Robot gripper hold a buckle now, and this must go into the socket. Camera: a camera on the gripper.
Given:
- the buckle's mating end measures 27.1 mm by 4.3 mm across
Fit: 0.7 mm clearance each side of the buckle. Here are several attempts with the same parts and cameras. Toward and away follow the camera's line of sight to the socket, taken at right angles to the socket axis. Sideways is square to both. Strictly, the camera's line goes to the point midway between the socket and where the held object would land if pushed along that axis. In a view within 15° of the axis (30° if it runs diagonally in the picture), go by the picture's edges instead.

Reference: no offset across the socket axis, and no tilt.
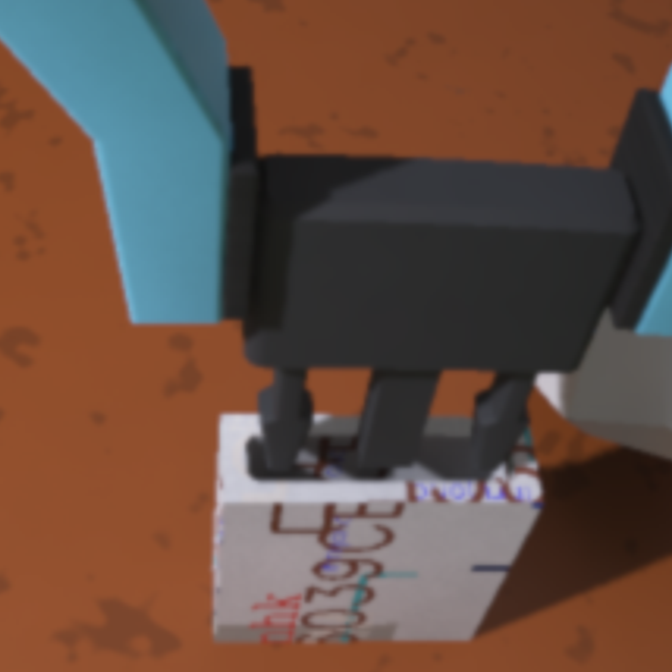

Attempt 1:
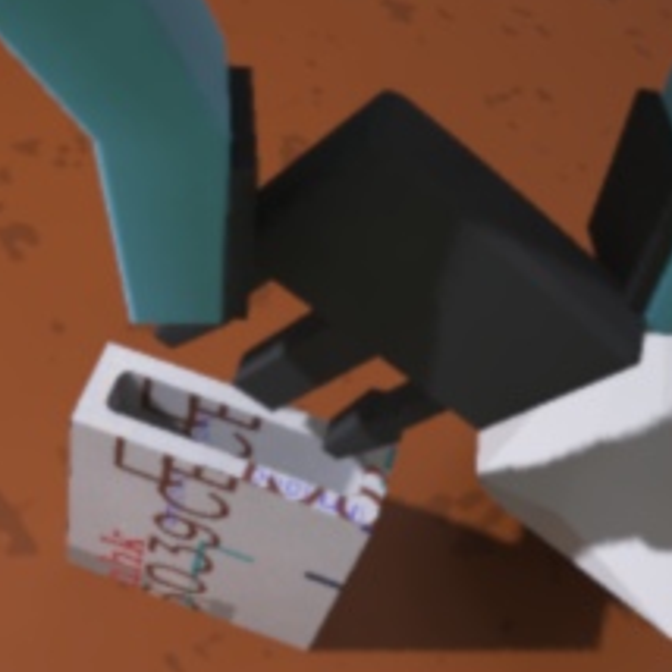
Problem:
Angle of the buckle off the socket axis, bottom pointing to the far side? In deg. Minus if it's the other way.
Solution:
4

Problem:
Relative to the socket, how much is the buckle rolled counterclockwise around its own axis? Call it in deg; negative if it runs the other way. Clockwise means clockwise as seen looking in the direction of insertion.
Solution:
1

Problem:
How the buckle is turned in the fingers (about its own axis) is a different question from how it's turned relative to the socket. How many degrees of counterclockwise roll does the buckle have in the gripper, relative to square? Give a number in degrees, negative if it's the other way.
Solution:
-22

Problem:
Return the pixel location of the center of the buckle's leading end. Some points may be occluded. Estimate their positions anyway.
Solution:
(255, 384)

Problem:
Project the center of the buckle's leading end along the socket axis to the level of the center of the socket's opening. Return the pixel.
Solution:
(246, 417)

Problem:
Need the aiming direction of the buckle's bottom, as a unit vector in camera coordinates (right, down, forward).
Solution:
[-0.50, 0.23, 0.84]

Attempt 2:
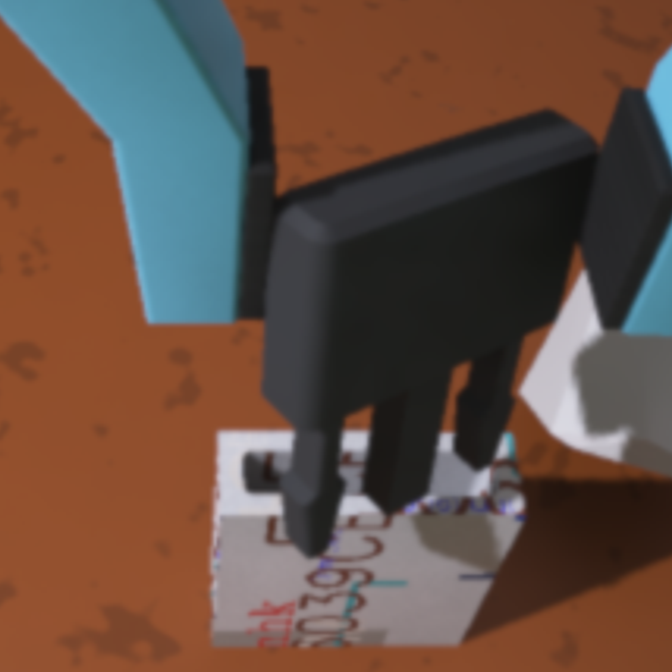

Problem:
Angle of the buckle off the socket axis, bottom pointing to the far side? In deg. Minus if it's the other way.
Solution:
-12

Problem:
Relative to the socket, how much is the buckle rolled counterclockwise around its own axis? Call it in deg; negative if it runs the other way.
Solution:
32

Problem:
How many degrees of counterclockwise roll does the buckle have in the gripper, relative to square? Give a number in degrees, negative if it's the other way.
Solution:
32

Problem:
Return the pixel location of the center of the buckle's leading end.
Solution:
(393, 497)

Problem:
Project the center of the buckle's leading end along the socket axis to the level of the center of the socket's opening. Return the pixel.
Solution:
(381, 535)

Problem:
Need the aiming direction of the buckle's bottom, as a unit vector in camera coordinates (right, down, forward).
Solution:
[0.01, 0.66, 0.75]

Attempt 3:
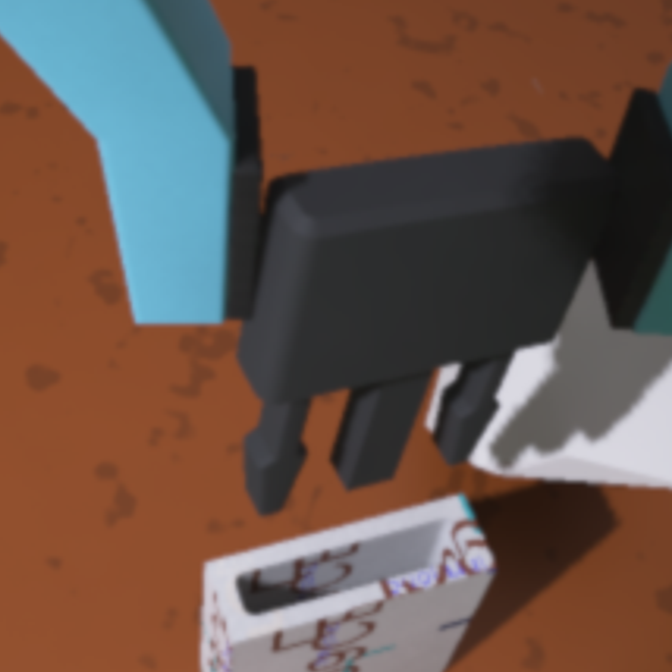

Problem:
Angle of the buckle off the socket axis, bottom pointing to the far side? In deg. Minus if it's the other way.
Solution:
-7

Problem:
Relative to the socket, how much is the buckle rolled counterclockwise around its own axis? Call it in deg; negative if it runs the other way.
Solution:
4

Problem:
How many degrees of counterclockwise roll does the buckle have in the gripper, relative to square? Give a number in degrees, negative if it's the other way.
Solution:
21

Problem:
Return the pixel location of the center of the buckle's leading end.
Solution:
(360, 472)

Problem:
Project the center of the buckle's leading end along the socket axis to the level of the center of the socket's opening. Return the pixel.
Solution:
(335, 569)

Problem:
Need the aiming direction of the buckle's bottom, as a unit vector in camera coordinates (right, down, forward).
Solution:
[-0.09, 0.56, 0.82]

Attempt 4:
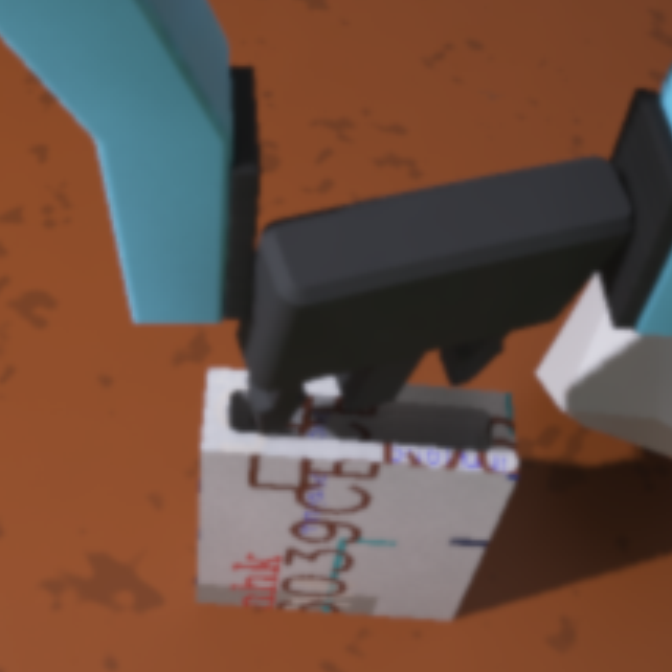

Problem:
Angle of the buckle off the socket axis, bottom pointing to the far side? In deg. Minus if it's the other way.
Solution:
16

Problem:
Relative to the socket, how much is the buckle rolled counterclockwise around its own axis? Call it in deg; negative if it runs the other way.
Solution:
22

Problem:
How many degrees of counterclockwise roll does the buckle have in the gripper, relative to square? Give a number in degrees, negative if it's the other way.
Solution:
16

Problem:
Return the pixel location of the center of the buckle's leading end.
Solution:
(363, 390)

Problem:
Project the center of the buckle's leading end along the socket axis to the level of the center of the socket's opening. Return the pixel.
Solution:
(361, 399)

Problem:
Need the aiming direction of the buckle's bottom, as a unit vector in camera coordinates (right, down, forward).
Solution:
[-0.05, 0.23, 0.97]

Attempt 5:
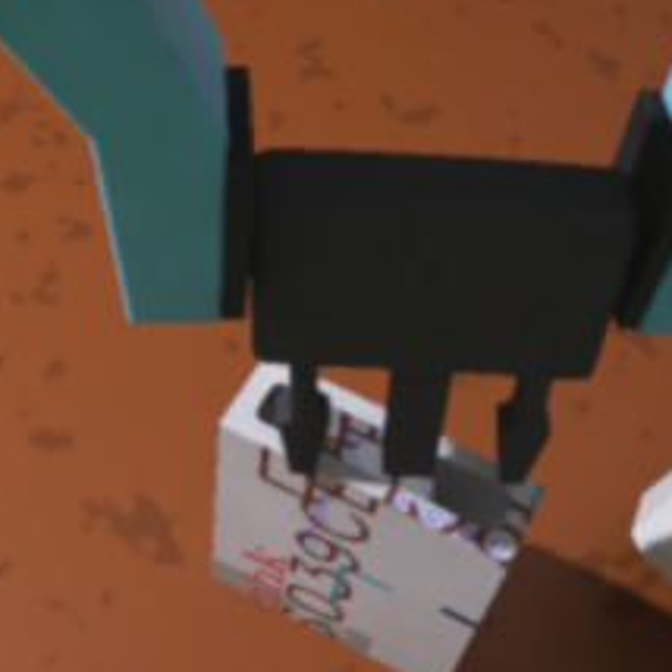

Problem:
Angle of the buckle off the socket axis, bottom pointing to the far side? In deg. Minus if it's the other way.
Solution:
-1

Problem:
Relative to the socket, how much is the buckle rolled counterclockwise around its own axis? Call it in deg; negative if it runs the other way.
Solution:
24

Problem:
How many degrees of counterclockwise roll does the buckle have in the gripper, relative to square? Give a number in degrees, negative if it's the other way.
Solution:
-6

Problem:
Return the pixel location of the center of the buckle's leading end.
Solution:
(407, 462)

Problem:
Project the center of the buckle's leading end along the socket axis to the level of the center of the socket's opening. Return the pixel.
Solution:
(405, 468)

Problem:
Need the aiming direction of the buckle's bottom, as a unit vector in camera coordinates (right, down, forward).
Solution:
[0.07, 0.53, 0.85]

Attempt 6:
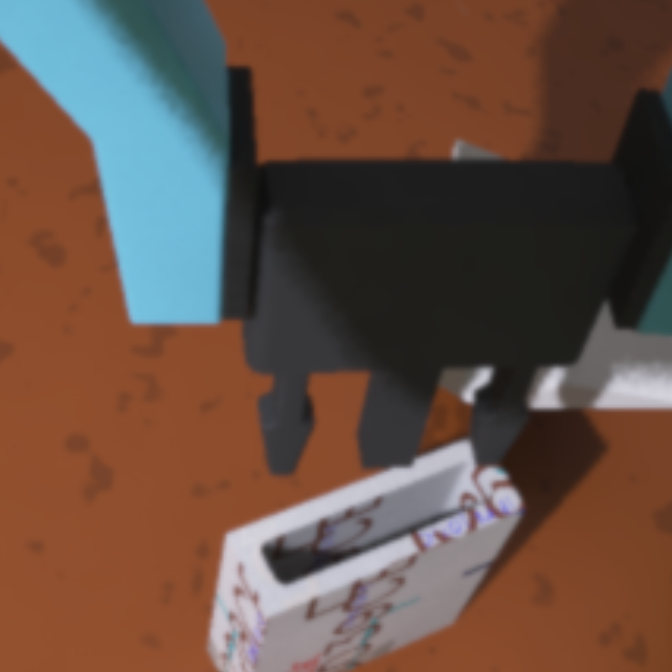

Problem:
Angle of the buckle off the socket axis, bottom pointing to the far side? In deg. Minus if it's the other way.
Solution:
-1

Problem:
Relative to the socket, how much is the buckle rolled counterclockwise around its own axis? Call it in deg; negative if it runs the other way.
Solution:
-21

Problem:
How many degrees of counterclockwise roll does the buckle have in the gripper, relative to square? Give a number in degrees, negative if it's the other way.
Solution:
3

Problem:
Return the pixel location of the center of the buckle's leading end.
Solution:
(383, 453)

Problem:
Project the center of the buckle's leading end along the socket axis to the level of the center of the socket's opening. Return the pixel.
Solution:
(363, 508)

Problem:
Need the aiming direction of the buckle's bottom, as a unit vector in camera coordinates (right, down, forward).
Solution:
[0.00, 0.49, 0.87]
